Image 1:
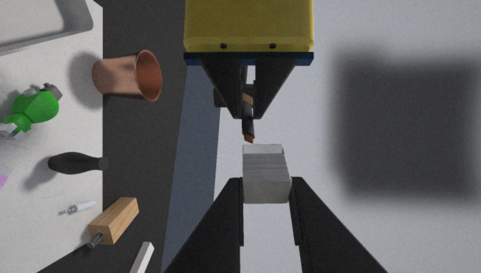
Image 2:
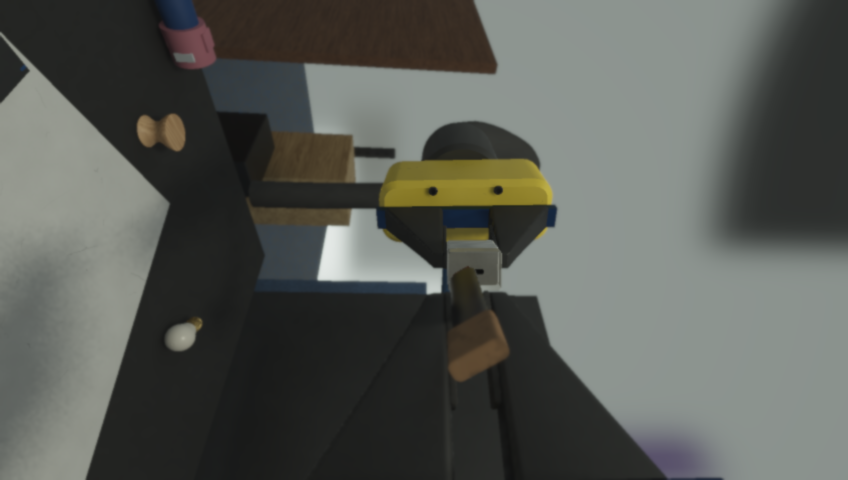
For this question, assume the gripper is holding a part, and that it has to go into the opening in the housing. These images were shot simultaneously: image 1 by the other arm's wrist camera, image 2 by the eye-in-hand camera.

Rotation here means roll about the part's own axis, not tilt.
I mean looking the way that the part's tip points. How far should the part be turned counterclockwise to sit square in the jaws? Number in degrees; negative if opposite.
-30.6
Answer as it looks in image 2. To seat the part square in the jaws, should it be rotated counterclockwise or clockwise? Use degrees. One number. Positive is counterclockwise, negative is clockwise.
-30.6
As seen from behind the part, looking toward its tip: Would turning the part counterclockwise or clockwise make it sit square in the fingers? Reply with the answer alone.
Clockwise
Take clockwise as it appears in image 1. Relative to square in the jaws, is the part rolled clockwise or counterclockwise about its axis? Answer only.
Clockwise
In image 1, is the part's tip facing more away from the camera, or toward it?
Toward
